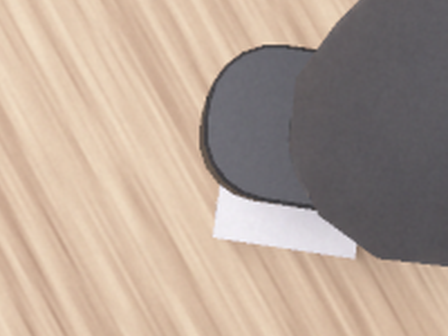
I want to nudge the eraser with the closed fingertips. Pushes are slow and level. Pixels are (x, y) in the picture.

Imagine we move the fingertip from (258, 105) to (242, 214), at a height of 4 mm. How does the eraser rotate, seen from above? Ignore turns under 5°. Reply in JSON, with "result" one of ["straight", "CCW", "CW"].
{"result": "CCW"}

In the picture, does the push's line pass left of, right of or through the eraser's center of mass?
Left of it

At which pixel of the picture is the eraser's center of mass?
(286, 219)
